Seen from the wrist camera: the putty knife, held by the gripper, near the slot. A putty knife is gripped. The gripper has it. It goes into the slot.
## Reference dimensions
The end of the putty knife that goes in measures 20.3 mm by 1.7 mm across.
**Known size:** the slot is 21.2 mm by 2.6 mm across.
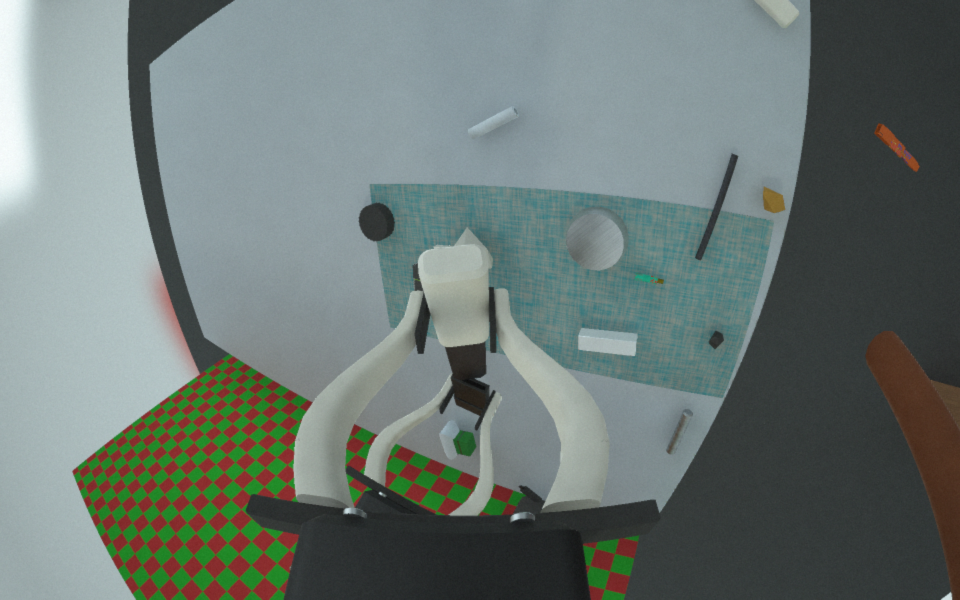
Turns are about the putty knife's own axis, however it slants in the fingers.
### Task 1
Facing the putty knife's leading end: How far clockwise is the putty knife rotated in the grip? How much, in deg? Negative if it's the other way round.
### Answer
7
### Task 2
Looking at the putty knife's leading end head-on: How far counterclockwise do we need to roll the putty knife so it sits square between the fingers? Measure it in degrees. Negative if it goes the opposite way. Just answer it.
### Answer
7
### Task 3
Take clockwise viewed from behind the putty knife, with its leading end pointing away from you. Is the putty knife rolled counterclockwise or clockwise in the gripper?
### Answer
Counterclockwise
